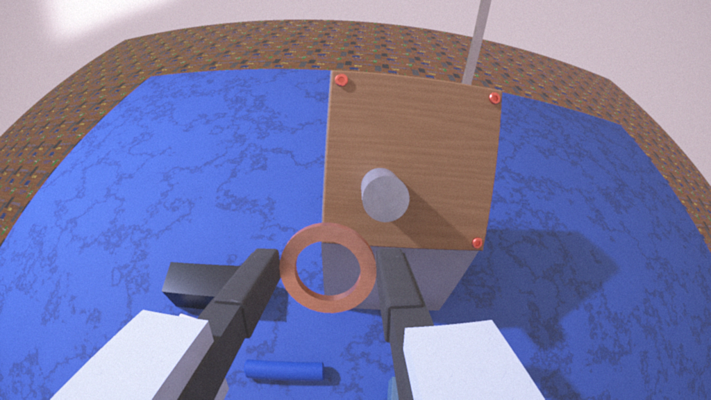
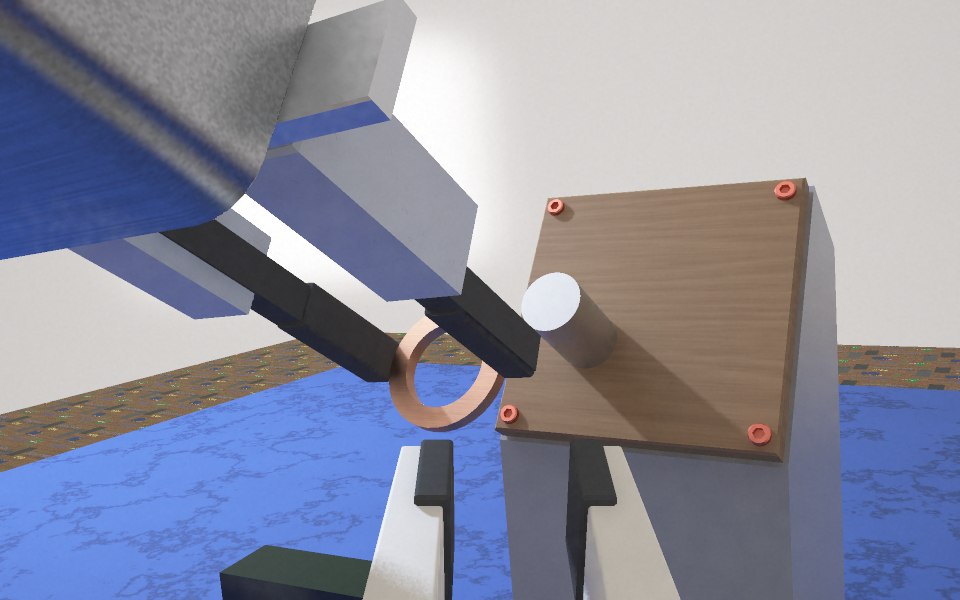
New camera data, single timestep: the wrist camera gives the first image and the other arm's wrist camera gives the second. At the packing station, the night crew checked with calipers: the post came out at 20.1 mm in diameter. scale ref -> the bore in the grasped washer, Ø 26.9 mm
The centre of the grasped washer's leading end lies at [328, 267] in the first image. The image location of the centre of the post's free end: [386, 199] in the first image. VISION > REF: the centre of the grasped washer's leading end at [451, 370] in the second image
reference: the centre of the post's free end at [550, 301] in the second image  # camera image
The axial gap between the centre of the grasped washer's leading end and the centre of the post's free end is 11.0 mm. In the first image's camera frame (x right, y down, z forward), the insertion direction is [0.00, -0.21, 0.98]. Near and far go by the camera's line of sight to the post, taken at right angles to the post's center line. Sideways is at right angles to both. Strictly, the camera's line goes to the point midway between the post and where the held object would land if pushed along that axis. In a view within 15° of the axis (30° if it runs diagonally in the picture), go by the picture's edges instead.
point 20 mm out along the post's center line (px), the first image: [391, 210]
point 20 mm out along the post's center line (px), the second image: [521, 271]
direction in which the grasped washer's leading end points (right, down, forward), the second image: [0.49, 0.43, 0.76]
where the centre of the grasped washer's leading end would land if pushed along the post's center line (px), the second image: [469, 382]
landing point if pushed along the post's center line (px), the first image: [330, 257]

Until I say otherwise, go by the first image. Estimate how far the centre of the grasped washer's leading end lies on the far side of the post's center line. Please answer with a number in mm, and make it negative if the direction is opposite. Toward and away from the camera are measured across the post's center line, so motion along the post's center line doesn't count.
+26

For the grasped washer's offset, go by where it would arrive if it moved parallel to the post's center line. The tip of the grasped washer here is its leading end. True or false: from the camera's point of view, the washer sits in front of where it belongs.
False

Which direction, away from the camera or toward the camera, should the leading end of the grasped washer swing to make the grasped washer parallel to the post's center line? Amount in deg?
0°

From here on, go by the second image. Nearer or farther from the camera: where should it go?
nearer

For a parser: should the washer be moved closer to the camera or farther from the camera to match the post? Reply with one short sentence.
It should be moved closer to the camera.
